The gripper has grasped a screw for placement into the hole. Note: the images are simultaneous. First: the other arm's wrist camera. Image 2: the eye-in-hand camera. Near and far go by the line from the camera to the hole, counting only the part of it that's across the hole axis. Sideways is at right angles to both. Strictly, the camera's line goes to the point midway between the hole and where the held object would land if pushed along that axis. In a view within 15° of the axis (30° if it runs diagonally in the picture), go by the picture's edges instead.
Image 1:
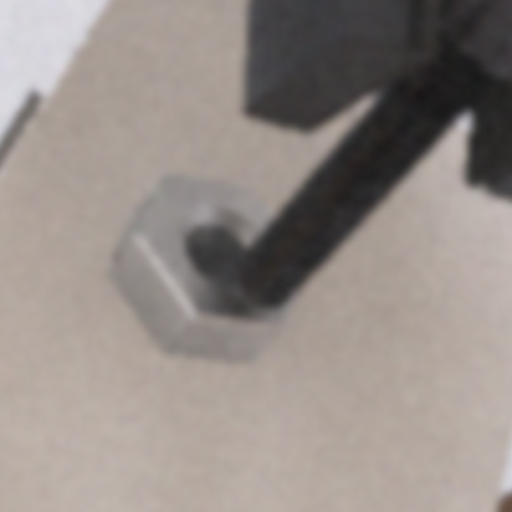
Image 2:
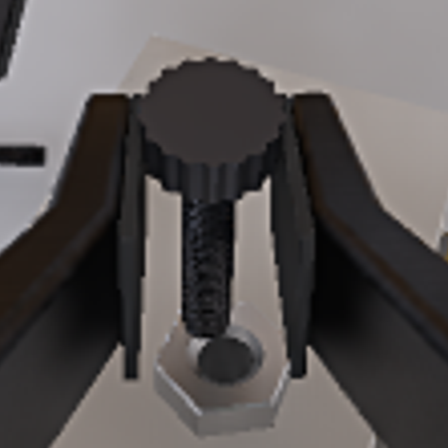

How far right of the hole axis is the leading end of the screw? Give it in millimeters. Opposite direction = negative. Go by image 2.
-2.5
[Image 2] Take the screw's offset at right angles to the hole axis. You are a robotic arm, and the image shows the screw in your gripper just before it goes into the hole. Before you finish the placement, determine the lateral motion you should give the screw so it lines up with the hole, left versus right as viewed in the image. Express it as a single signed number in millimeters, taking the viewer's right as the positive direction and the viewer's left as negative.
+2.5 mm
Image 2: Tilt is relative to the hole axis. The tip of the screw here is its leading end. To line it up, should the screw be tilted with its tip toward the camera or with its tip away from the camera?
Tilt it 2° with its tip toward the camera.
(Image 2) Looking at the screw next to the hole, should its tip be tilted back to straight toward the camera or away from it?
Its tip should be tilted back toward the camera.
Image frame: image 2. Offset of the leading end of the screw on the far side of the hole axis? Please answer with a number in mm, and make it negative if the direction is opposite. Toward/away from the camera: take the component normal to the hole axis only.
3.9
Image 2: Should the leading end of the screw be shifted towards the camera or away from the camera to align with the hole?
towards
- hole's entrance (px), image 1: (226, 248)
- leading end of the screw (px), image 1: (260, 284)
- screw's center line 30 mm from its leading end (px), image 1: (476, 42)
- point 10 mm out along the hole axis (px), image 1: (286, 181)
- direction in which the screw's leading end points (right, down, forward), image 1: [-0.38, 0.51, 0.77]
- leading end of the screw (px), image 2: (206, 321)
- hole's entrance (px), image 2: (225, 354)
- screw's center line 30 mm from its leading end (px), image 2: (210, 166)
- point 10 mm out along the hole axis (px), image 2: (228, 307)
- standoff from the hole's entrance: 1.3 mm
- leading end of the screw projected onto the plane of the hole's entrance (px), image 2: (206, 327)
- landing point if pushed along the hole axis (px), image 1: (252, 292)
